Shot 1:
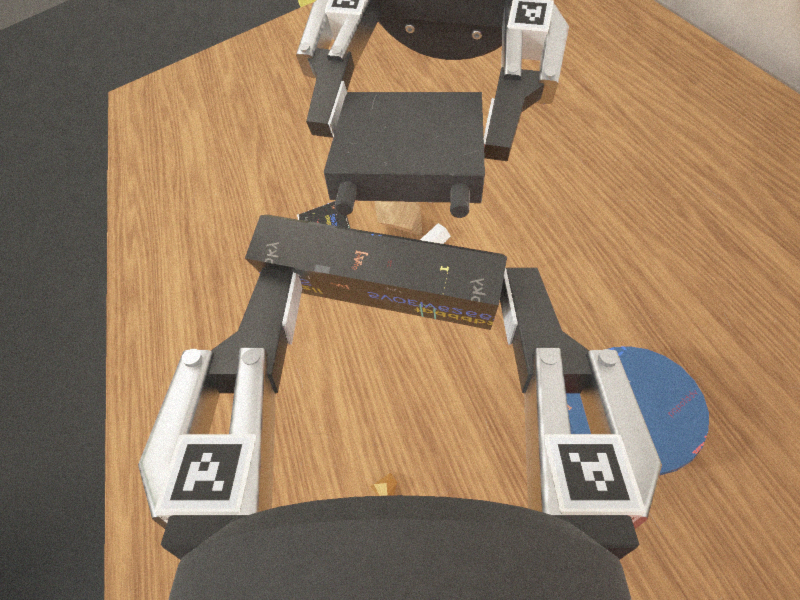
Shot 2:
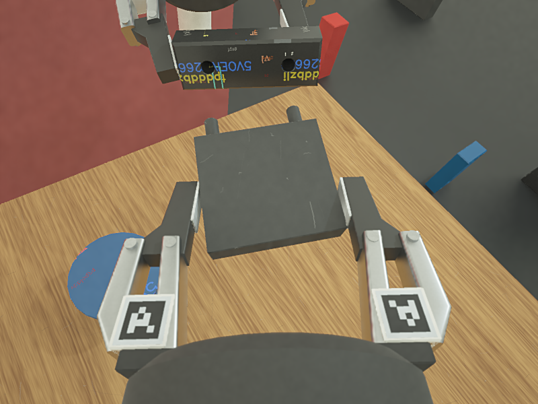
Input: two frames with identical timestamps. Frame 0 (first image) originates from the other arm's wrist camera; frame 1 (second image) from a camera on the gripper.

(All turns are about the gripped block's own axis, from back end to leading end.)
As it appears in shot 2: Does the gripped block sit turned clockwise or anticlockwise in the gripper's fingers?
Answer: clockwise
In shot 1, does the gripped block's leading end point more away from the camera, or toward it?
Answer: toward
